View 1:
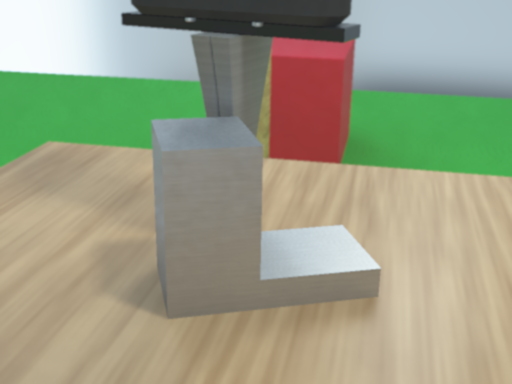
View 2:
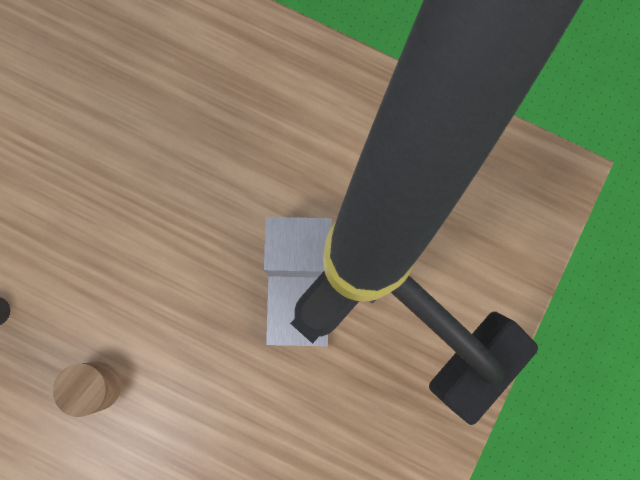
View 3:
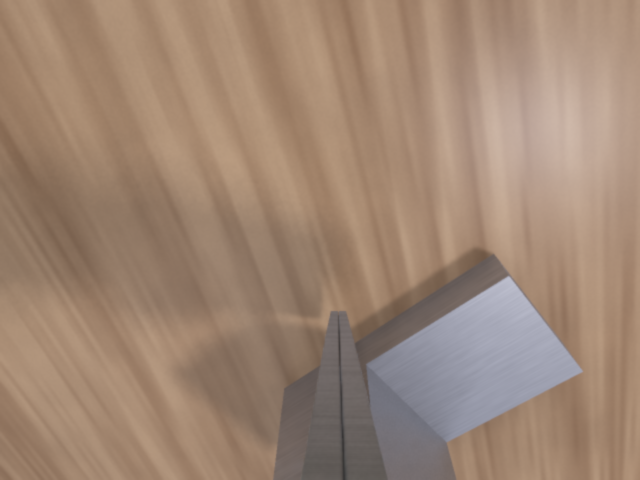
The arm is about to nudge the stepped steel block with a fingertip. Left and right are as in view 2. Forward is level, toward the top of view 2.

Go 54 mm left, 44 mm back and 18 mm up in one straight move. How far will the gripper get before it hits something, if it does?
About 3 mm
